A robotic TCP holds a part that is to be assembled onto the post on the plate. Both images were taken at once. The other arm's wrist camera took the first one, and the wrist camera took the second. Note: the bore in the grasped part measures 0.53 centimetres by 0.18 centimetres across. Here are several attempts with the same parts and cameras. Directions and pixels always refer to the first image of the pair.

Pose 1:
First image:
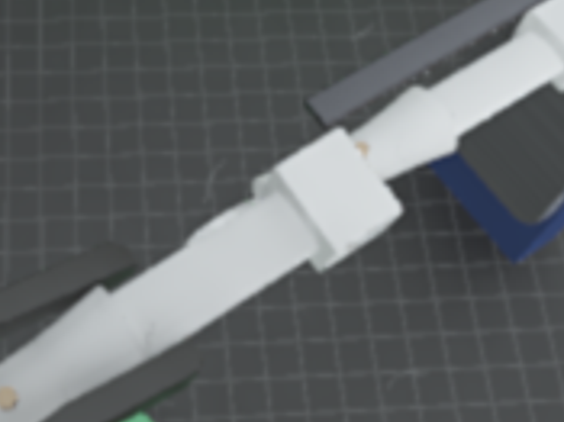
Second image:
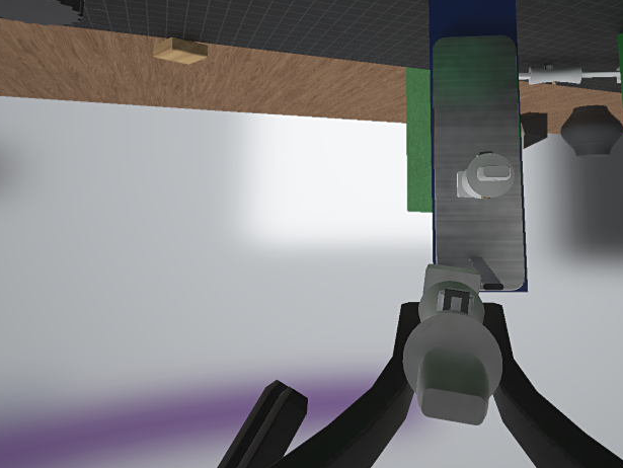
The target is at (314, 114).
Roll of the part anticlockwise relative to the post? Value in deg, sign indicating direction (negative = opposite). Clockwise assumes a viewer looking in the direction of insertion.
-8

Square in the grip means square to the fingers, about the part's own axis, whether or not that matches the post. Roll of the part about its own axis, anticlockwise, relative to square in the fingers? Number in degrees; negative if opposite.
-8
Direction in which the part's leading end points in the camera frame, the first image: [0.83, -0.50, 0.26]

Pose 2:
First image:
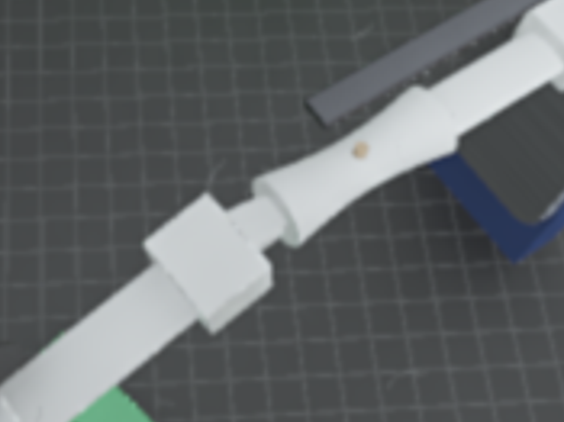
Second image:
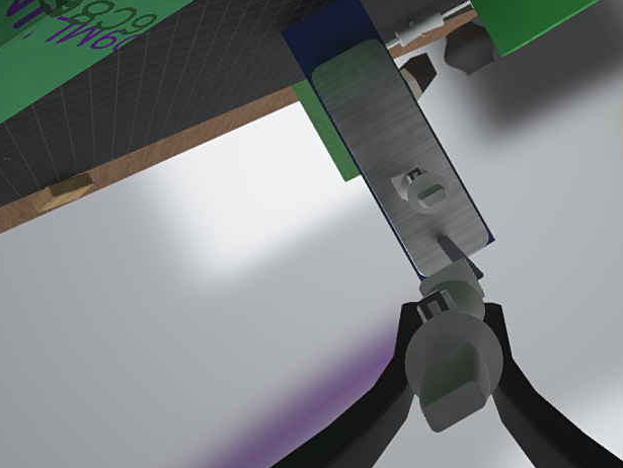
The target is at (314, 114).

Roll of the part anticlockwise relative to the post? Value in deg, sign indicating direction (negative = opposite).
0

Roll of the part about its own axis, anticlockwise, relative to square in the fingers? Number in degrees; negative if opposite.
29
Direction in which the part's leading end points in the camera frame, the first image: [0.78, -0.61, 0.14]
